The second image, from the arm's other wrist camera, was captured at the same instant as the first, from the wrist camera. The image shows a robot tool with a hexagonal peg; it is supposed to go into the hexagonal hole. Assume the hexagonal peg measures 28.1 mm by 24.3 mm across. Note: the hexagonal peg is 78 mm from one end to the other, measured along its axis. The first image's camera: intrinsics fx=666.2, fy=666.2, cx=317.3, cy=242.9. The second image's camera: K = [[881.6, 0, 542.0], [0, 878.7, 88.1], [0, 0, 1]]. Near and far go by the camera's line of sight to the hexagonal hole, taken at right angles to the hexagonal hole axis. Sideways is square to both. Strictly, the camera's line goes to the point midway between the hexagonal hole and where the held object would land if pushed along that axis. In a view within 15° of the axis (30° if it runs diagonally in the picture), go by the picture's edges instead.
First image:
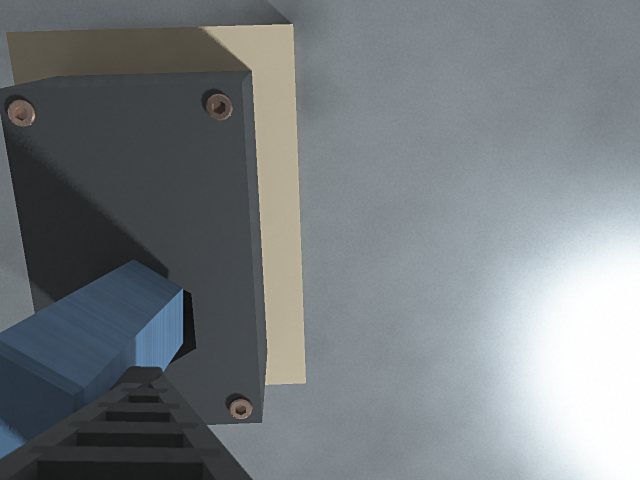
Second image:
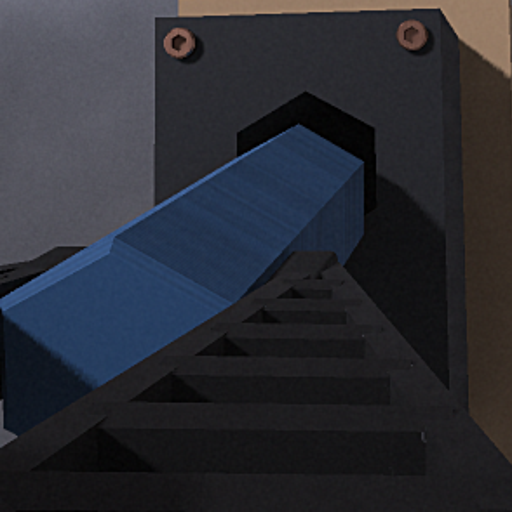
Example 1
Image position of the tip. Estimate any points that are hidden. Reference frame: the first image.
(135, 313)
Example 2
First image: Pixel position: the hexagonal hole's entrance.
(141, 323)
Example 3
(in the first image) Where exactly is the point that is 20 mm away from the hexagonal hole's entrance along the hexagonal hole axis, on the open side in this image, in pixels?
(123, 359)
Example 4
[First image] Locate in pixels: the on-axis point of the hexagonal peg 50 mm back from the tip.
(64, 375)
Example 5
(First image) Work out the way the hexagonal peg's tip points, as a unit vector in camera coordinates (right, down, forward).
[-0.02, -0.12, 0.99]
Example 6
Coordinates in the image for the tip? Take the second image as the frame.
(301, 195)
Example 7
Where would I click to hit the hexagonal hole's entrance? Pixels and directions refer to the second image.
(306, 170)
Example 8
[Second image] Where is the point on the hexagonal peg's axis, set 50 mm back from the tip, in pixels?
(208, 282)
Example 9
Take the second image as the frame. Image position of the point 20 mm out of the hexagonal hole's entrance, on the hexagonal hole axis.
(276, 171)
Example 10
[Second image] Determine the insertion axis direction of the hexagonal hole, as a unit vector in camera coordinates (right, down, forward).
[0.00, 0.08, 1.00]
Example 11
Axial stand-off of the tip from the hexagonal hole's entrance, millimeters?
4.5 mm
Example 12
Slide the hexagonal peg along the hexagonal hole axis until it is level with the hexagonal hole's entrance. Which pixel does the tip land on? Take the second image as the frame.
(307, 194)
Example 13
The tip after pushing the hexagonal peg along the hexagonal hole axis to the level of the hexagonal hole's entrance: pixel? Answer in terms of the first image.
(139, 306)
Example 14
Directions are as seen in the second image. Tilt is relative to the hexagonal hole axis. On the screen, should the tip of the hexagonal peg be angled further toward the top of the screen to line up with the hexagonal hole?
No
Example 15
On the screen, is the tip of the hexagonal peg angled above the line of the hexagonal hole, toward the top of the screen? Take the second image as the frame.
Yes
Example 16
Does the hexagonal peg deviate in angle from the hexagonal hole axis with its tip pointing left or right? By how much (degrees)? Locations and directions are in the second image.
left, 1.0 degrees
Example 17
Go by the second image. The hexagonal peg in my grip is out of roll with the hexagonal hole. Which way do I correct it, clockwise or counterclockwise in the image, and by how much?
Counterclockwise, by 3.2°.
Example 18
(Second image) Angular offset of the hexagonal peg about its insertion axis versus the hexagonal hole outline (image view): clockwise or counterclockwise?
clockwise
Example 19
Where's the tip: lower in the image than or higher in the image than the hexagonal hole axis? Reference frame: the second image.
lower
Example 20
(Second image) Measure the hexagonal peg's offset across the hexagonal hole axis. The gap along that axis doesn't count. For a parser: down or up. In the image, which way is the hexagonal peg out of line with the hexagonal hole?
down
